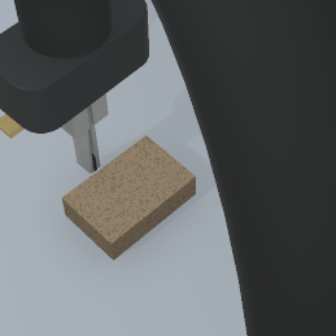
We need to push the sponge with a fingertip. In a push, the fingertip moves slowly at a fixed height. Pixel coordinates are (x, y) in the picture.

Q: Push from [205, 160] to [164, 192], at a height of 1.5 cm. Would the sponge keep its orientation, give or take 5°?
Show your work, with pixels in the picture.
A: In the picture, it goes mostly left.
The center of mass is at [130, 196].
The push's line passes below the center of mass.
Pushing left, below the center of mass, turns it clockwise.
Answer: No.
